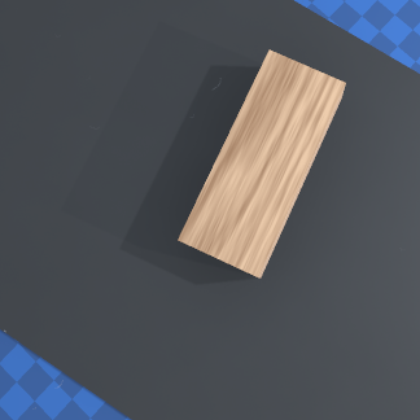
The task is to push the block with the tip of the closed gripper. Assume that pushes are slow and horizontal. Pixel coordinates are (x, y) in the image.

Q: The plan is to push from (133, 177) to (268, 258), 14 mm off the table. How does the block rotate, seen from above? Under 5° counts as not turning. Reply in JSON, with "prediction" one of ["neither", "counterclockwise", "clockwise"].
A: {"prediction": "counterclockwise"}

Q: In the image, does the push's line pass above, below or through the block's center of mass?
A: Below it

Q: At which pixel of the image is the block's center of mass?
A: (265, 164)

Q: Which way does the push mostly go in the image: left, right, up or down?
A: right
